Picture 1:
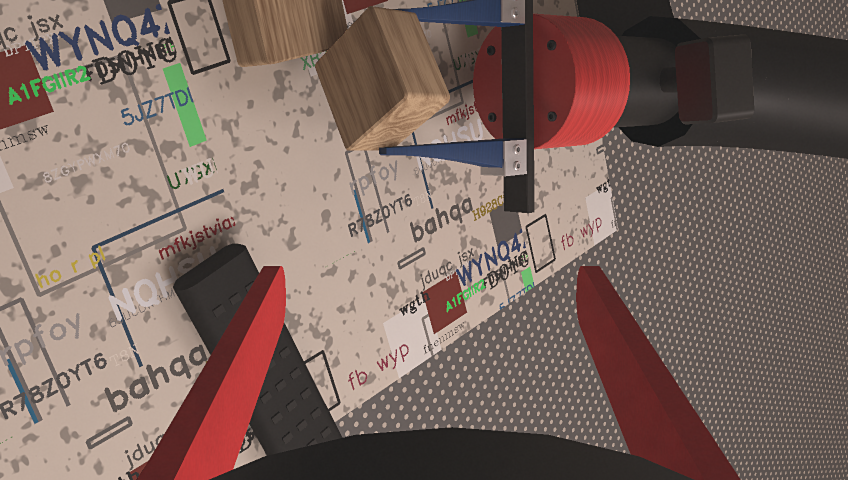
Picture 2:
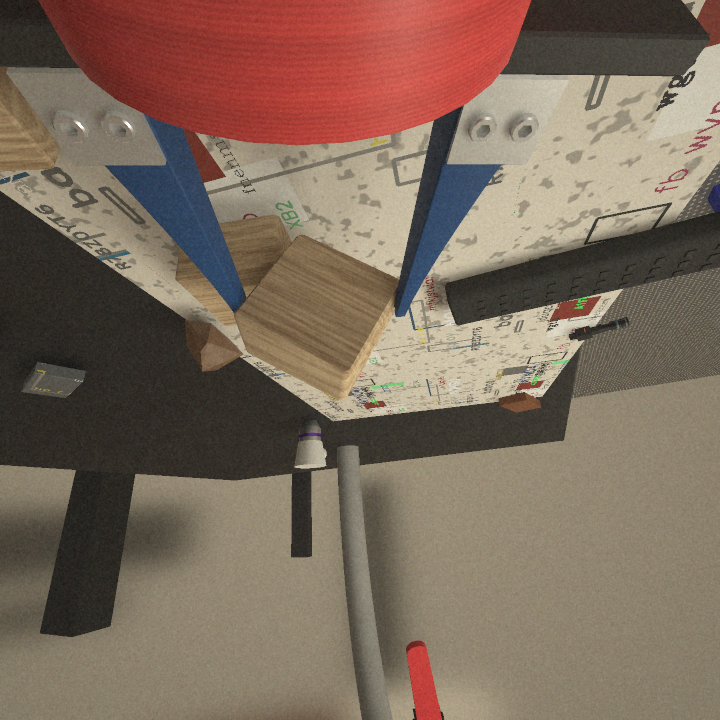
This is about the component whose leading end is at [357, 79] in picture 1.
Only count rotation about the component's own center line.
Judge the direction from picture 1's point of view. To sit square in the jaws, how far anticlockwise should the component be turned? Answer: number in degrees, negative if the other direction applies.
-31

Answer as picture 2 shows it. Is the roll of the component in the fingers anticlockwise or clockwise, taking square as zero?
Clockwise

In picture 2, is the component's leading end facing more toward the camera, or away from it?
Away

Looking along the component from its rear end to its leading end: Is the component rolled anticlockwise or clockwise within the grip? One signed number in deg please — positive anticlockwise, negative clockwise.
-31

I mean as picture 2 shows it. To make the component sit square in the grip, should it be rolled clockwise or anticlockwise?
Anticlockwise
